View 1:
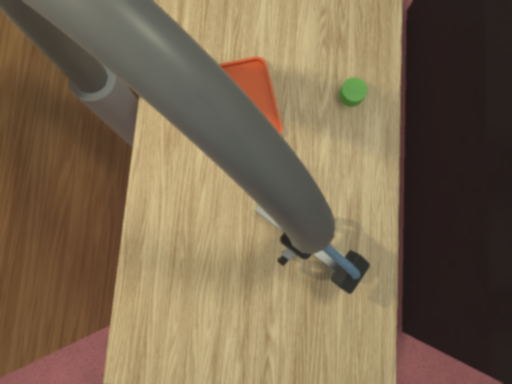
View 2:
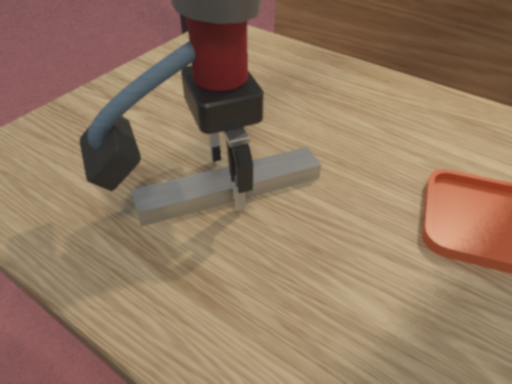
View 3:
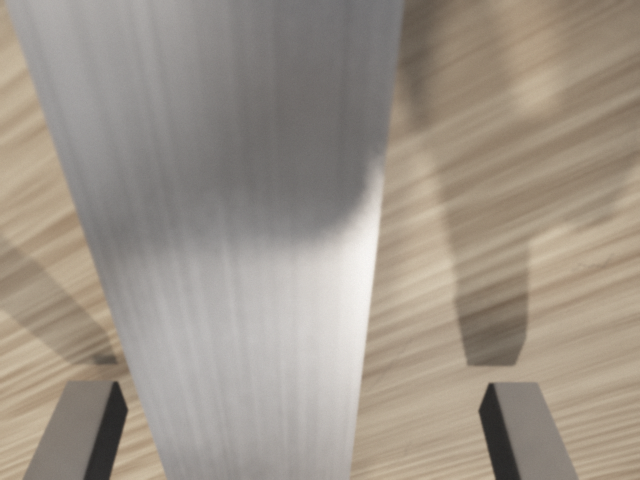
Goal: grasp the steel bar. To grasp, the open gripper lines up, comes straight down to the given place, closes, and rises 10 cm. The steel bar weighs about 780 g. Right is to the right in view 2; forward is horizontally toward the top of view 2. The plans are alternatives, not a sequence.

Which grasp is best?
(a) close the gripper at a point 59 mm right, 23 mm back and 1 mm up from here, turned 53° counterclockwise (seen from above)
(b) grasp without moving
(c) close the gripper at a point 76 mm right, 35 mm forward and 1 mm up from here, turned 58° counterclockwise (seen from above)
(b)

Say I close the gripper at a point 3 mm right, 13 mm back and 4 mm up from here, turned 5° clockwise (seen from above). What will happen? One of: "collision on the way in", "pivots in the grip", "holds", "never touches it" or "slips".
holds

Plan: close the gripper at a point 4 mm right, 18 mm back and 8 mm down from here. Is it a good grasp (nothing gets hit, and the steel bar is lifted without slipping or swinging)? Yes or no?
No

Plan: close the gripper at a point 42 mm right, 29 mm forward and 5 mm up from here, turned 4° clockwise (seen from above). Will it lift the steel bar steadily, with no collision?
No.

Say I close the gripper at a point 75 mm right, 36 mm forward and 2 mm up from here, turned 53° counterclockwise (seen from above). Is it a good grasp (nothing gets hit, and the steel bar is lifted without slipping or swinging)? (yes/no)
no

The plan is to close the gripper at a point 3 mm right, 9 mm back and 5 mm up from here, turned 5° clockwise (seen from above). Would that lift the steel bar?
Yes.

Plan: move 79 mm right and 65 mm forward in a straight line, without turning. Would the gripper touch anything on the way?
Yes.

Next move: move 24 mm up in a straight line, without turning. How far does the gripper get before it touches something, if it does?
All the way

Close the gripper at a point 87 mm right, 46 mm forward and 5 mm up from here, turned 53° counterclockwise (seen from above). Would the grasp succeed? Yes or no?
No

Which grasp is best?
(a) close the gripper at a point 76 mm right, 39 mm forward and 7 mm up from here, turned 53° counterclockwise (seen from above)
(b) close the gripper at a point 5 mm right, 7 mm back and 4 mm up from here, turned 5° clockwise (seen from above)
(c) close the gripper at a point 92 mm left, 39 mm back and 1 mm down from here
(b)
